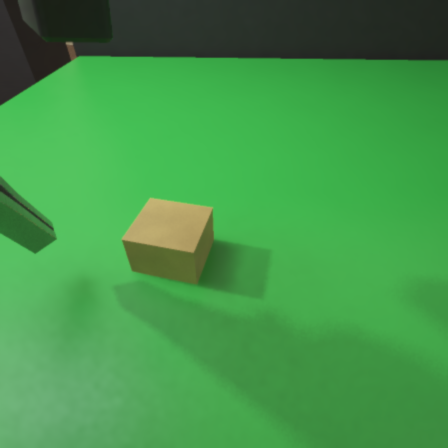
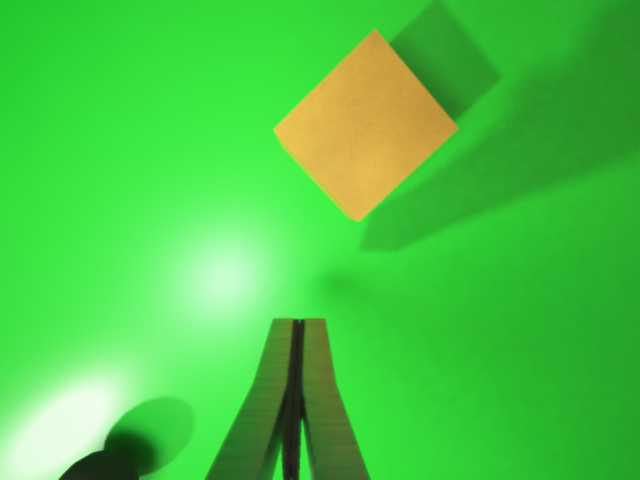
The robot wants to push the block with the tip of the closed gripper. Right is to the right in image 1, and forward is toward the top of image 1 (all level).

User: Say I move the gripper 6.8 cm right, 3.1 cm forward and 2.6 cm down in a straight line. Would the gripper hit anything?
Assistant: Yes
